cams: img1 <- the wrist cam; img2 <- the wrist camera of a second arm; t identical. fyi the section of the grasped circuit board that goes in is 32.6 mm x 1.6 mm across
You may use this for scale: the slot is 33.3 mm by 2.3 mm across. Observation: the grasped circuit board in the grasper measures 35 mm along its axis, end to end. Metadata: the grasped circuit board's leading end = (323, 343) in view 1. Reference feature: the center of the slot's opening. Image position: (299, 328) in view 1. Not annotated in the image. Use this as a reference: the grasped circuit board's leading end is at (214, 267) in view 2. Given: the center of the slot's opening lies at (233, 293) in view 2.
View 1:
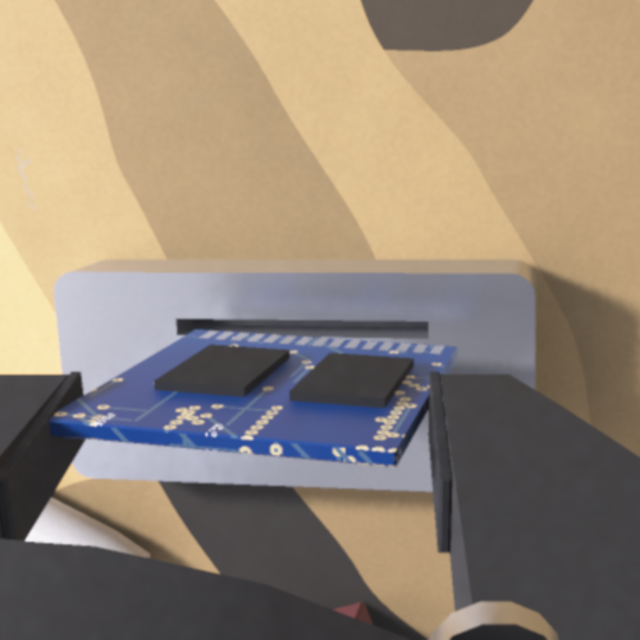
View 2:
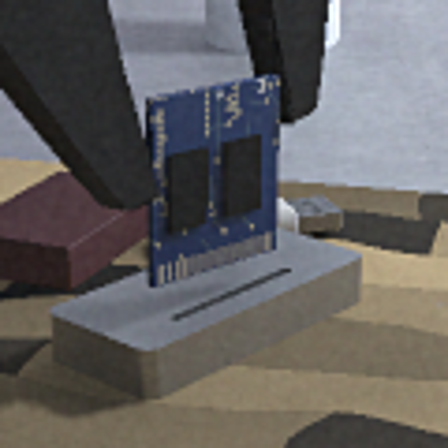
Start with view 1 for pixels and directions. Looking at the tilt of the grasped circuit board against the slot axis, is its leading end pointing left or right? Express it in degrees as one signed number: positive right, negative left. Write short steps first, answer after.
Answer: Leading end at (323, 343)
30 mm back along its center line: (234, 423)
If it were straight, that would be at (248, 423)
The difference has a component of 14.4 px left
At about 10.47 px/mm, that's 14.4 / 10.47 = 1.4 mm
Its rear end leans asin(1.4 / 30) = 3° that way, so its leading end points right
Answer: 3
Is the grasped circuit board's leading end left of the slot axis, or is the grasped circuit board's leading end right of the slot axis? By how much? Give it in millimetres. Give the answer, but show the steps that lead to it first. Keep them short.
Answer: Leading end at (323, 343), slot at (299, 328)
Gap along the axis ≈ 6.9 mm
Pushed straight in, it lands at (335, 330)
Its miss has a component of 35.8 px right
Scale that way ≈ 7.64 px/mm
Offset = 35.8 / 7.64 = 4.7 mm
Answer: Right, 4.7 mm
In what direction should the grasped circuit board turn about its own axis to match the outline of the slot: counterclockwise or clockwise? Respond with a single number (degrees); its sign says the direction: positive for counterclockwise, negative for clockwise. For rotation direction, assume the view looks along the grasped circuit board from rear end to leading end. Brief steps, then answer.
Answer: Across its leading end, its midline runs from (323, 337) to (323, 350)
Matched to the slot, that would run from (322, 337) to (323, 350)
So it's rolled about 2° clockwise
Answer: 2
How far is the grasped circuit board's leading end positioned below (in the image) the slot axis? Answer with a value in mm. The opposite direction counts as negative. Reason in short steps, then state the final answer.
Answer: Leading end at (323, 343), slot at (299, 328)
Gap along the axis ≈ 6.9 mm
Pushed straight in, it lands at (335, 330)
Its miss has a component of 0.7 px down in the image
Scale that way ≈ 7.62 px/mm
Offset = 0.7 / 7.62 = 0.1 mm
Answer: 0.1
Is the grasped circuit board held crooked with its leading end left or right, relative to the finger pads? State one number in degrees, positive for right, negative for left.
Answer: 12
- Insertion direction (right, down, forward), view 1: [0.17, -0.22, 0.96]
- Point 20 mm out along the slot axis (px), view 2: (231, 196)
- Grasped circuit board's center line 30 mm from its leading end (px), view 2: (215, 113)
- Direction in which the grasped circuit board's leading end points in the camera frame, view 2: [-0.03, 0.92, 0.39]
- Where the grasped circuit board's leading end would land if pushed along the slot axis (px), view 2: (215, 300)
